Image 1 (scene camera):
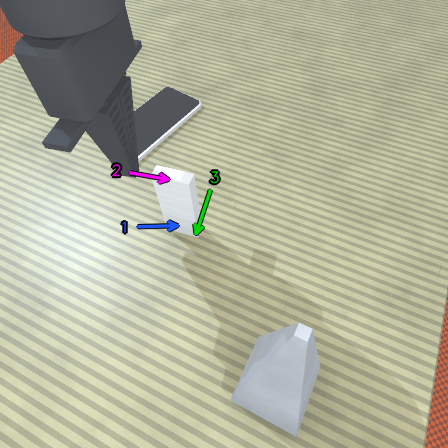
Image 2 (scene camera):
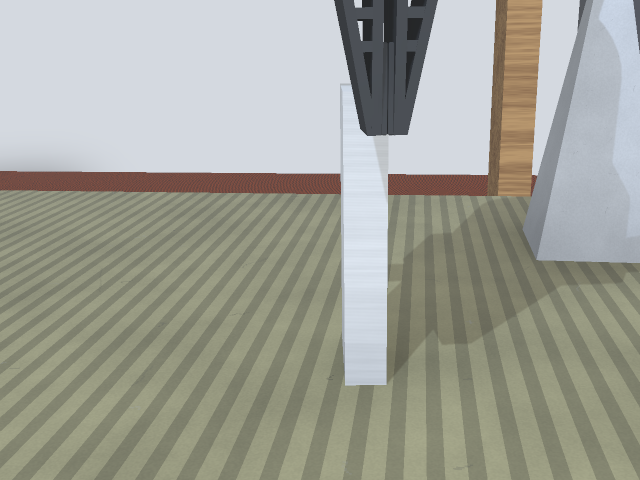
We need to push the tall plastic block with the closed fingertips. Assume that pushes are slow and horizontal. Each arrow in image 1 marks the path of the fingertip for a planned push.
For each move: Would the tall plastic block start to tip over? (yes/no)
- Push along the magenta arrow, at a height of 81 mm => yes
